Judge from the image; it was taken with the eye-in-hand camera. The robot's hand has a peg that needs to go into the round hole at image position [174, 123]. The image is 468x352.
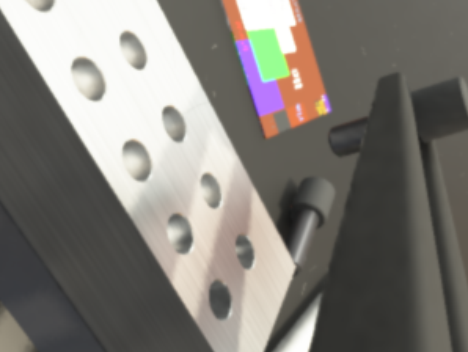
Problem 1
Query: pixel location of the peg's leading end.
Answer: (333, 143)
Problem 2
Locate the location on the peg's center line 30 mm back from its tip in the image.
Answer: (440, 110)
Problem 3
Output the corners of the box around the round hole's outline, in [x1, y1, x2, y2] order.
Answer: [162, 105, 186, 142]
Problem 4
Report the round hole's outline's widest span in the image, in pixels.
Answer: 39 px
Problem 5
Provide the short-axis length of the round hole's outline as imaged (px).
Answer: 21 px
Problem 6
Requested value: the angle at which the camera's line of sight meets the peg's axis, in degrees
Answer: 71°
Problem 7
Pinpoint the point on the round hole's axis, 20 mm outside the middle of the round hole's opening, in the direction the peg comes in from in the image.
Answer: (252, 97)
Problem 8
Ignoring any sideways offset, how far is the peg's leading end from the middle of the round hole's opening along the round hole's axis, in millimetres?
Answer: 25 mm
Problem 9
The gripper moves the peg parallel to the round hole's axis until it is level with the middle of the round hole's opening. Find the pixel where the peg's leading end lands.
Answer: (250, 169)
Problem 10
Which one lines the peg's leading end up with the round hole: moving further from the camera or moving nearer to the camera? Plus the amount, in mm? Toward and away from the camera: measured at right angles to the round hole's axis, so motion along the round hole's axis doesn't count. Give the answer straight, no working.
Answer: Nearer, 29 mm
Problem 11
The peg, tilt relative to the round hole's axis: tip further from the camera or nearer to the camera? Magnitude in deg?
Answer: Further, 1°
